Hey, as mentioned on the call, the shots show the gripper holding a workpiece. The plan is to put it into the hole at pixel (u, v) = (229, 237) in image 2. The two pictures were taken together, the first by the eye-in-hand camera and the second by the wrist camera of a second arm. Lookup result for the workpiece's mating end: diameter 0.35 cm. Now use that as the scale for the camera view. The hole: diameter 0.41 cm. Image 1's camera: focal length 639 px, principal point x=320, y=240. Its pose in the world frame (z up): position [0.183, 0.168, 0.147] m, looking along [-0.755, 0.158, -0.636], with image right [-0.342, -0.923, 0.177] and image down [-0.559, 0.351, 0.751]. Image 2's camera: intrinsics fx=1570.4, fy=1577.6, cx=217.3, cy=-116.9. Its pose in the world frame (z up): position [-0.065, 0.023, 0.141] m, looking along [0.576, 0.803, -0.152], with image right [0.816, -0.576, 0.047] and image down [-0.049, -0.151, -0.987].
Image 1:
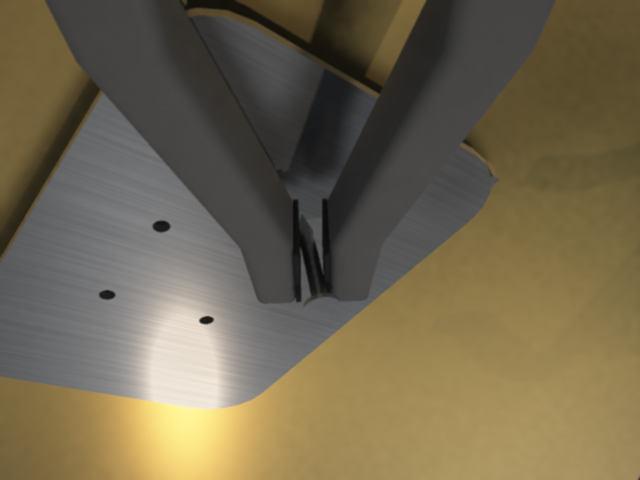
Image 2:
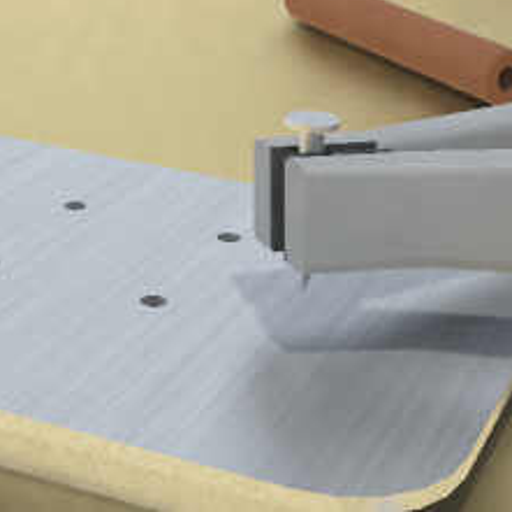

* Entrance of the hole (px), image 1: x=161, y=226
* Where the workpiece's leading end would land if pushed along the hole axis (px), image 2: x=301, y=318
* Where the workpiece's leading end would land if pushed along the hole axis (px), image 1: x=298, y=201
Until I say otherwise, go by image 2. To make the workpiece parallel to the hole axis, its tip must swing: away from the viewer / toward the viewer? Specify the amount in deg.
0.0°
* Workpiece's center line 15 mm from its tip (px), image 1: x=312, y=265
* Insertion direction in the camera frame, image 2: [-0.05, 0.99, 0.15]
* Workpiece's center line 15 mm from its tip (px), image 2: x=308, y=193
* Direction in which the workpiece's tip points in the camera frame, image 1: [-0.18, -0.75, 0.64]
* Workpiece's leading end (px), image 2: x=303, y=290
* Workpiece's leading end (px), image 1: x=301, y=215
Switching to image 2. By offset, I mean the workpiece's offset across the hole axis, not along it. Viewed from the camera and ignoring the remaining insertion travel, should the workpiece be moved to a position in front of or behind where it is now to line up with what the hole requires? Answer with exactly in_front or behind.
behind
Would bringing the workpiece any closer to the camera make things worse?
Yes
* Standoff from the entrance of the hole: 4.4 mm
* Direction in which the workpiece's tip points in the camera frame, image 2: [-0.05, 0.99, 0.15]
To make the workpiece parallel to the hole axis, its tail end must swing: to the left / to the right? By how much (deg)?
0.0°
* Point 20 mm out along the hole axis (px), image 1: x=163, y=295
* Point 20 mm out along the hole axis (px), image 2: x=235, y=122
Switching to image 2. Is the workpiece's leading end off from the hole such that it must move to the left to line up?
Yes
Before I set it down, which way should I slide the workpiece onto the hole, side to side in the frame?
Left
